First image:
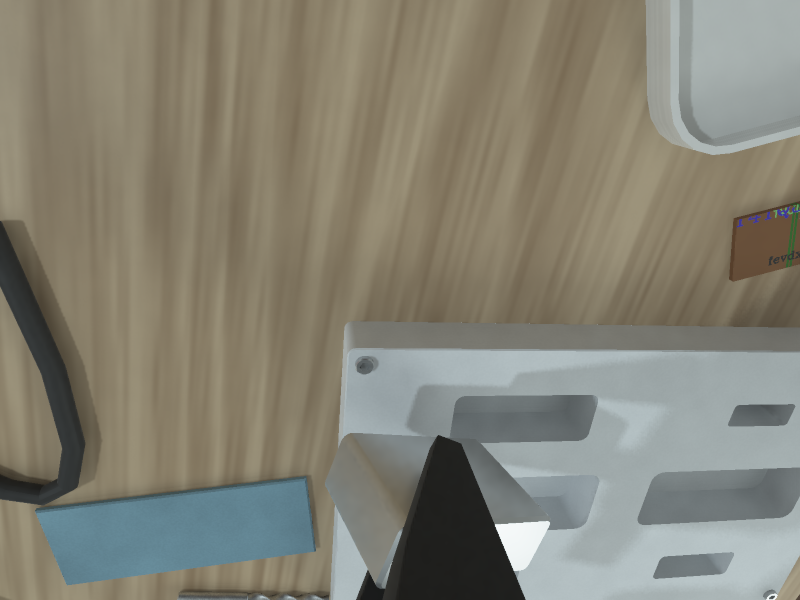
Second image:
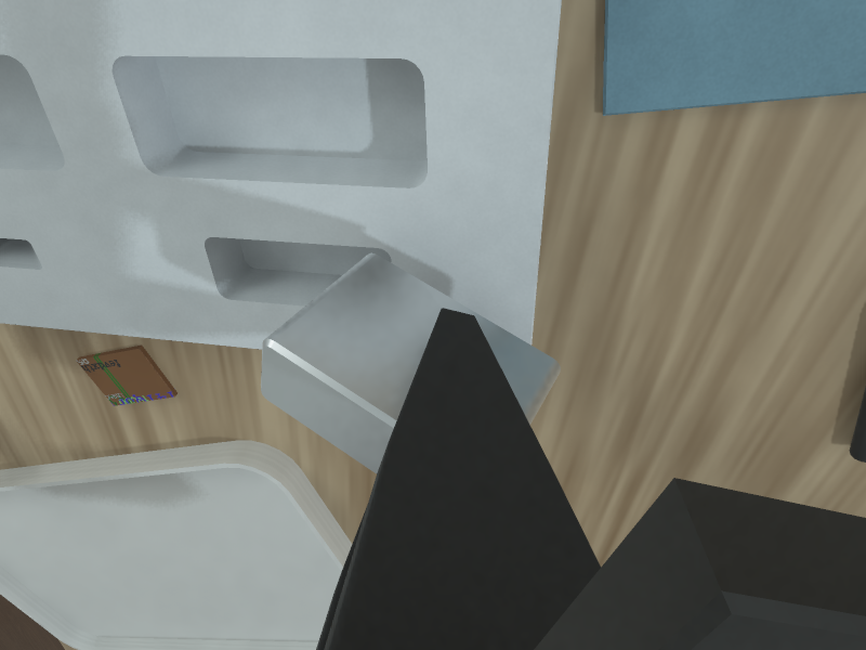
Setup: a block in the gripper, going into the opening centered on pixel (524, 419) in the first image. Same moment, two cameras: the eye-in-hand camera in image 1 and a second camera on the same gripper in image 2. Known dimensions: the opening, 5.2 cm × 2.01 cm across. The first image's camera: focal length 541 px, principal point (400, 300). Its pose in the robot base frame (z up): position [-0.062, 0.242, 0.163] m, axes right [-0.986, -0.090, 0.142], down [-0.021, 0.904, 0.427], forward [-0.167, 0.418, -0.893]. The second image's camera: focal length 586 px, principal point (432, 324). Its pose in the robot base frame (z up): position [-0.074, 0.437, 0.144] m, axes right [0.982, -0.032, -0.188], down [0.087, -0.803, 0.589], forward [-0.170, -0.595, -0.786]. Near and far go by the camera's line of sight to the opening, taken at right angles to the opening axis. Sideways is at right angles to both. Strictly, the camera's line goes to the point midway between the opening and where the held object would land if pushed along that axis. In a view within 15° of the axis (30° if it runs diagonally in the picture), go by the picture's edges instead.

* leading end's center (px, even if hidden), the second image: (453, 330)
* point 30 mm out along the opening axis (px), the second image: (251, 344)
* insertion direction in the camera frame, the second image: [0.19, -0.59, 0.79]
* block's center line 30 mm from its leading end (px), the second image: (381, 415)
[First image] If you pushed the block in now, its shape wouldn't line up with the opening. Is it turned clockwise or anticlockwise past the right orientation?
It's turned clockwise past it.
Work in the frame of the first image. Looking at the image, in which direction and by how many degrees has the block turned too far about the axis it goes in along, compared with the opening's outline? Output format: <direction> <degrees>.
clockwise 18
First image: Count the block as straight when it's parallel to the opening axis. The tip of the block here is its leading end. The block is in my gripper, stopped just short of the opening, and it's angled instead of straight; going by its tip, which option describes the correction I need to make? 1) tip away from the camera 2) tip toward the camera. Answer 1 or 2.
1
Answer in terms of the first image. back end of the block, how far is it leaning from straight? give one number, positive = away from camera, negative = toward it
+7°
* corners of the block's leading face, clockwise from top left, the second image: (372, 252), (560, 362), (532, 407), (361, 303)
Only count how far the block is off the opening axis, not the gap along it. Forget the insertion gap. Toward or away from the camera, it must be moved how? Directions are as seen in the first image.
Away from the camera
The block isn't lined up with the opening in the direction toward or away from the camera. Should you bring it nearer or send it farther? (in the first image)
Farther
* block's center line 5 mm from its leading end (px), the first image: (413, 470)
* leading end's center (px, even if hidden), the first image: (405, 460)
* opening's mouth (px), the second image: (299, 275)
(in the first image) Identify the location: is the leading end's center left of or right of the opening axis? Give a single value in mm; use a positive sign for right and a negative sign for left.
-40.7
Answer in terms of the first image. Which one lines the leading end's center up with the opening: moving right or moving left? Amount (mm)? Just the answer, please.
right, 40.7 mm
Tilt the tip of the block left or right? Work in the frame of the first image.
Right
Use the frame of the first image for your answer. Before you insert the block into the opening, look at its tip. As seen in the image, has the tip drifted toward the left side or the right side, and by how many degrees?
The left side, 17 degrees
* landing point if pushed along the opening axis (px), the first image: (397, 422)
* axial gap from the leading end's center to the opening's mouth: 18.5 mm
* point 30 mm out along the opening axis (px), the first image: (559, 481)
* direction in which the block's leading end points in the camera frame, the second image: [0.49, -0.55, 0.68]
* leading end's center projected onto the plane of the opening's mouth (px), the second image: (464, 287)
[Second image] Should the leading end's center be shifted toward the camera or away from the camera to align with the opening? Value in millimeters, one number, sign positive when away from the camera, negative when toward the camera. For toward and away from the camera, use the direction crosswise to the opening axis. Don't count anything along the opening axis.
20.2
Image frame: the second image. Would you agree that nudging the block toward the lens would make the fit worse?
Yes
